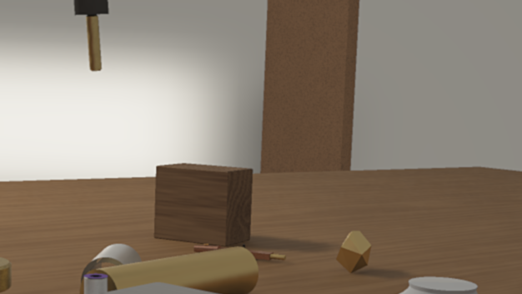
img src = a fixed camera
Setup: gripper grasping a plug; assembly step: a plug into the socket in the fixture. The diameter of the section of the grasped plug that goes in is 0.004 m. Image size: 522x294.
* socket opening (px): (95, 276)
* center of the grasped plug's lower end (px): (95, 71)
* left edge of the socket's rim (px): (89, 276)
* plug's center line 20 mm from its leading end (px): (91, 8)
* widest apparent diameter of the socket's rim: 13 px
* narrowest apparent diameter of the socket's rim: 2 px
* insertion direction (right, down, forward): [-0.04, 0.99, 0.12]
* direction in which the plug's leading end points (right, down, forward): [0.03, 0.98, 0.20]
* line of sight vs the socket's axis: 79°
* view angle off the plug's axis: 87°
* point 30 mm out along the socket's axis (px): (97, 188)
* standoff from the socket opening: 69 mm
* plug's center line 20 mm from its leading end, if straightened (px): (97, 8)
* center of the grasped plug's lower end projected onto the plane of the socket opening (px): (91, 279)
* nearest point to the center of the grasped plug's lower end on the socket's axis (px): (100, 71)

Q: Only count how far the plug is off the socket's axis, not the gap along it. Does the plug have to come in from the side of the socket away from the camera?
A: No

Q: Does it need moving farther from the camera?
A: Yes.

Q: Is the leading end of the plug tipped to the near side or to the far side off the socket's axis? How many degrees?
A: far side, 4°

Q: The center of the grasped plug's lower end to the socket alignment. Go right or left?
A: right

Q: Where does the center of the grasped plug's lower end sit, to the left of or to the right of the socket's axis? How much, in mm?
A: left, 1 mm

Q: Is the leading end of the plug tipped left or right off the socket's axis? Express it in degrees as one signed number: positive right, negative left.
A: 5

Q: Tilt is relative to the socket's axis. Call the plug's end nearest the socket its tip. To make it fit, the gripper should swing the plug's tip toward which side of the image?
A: Left
